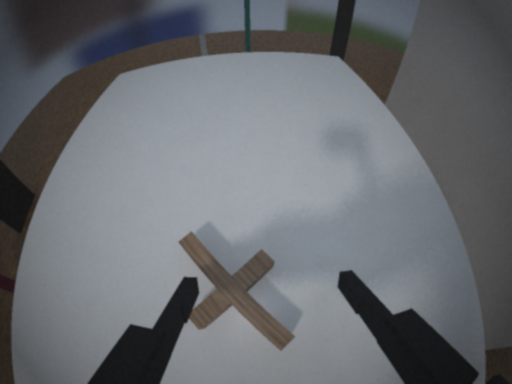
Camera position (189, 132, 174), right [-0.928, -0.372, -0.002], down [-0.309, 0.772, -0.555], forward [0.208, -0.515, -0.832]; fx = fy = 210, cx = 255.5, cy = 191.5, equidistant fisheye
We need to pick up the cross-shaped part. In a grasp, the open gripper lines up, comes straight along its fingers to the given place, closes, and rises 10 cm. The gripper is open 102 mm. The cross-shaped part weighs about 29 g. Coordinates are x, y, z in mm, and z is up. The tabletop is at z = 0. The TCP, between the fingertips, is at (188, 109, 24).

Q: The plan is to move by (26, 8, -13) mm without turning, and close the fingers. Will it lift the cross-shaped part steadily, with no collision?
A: Yes
